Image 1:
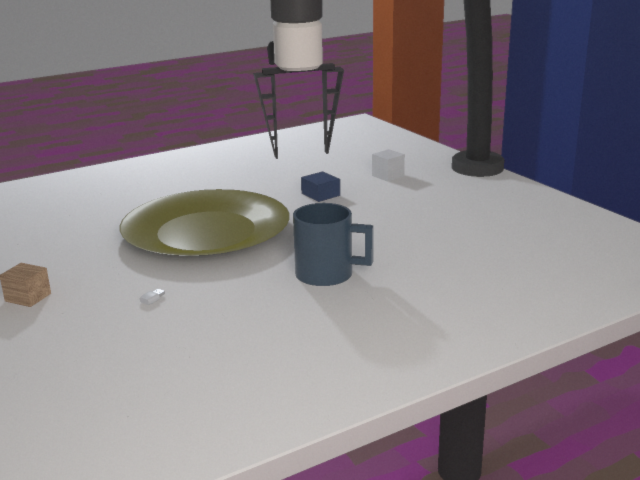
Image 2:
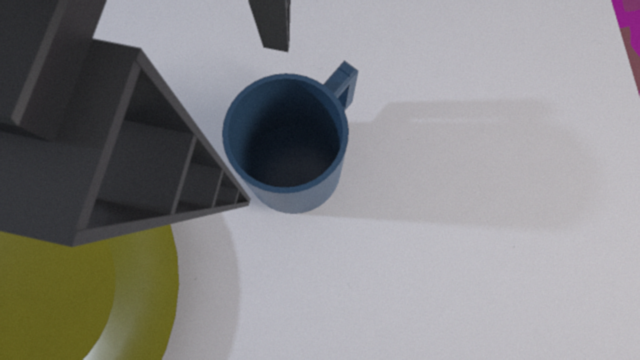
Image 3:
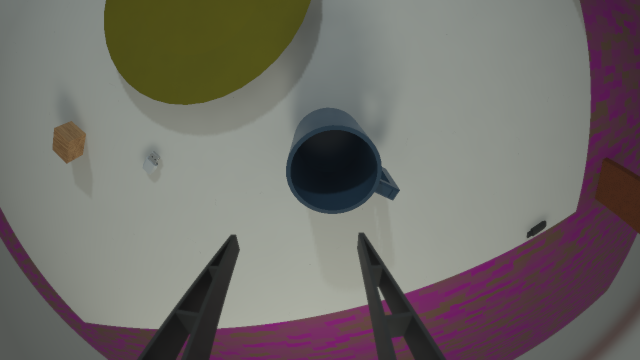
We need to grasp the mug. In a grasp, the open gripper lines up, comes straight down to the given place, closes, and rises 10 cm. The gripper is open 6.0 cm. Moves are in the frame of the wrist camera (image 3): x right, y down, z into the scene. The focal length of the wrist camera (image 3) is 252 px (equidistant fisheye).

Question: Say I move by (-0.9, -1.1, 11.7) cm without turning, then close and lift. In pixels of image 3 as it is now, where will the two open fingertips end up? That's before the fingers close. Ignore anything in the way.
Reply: (267, 200) and (330, 199)

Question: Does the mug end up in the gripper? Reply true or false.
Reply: false

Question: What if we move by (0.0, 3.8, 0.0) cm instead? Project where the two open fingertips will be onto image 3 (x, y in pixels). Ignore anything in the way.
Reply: (243, 307) and (355, 307)

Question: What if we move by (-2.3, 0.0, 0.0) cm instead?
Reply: (198, 239) and (310, 241)
